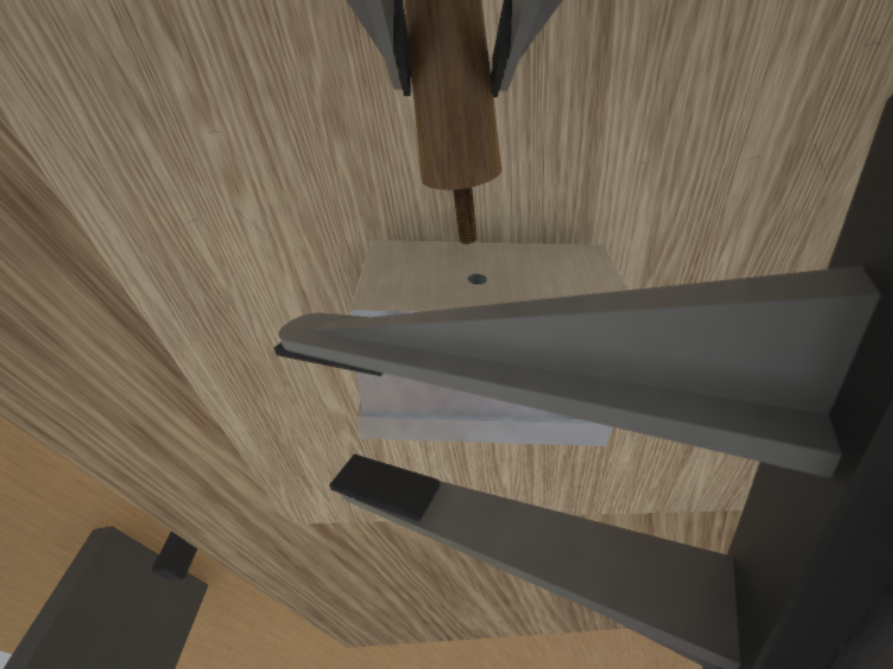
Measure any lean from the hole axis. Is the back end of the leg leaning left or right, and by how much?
Left, 8.6°

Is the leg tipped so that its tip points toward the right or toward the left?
Its tip points toward the right.

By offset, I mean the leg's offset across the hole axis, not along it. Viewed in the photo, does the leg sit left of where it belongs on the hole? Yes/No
Yes

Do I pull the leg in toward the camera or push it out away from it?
Push it out away from the camera, 9 mm.
